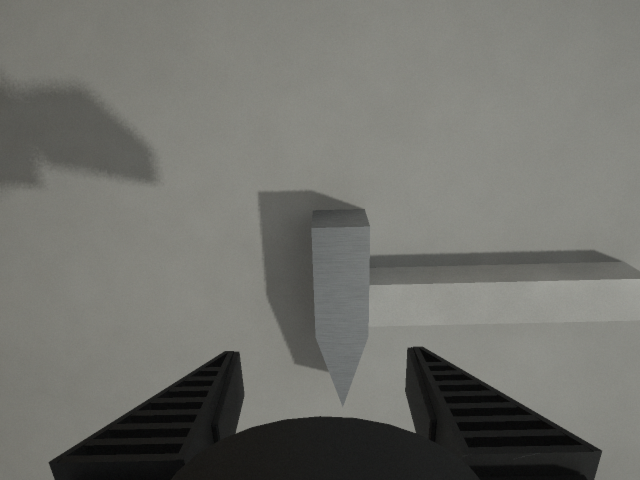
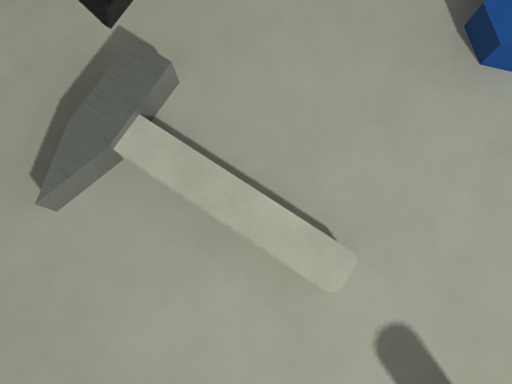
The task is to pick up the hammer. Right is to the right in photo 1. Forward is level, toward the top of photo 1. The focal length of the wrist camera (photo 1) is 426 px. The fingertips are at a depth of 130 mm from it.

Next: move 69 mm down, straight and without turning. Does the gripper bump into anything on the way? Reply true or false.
false
